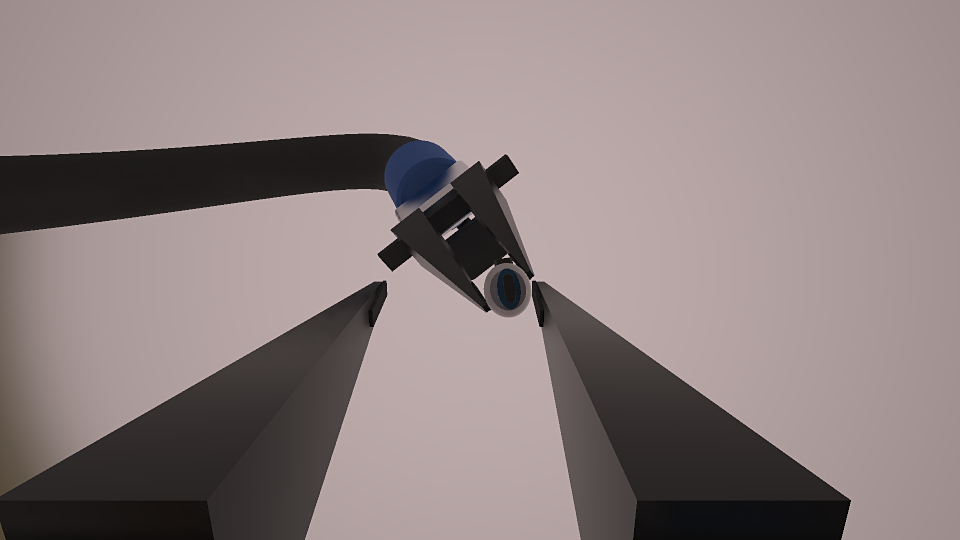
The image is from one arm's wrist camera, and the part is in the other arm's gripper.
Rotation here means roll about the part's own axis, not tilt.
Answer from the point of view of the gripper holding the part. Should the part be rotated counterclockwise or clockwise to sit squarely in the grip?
Clockwise

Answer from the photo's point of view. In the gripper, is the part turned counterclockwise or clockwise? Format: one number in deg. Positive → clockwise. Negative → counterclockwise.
29.7

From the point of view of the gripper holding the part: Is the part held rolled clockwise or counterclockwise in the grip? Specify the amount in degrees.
Counterclockwise, 29.7°

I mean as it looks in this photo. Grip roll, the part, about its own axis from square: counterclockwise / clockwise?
Clockwise
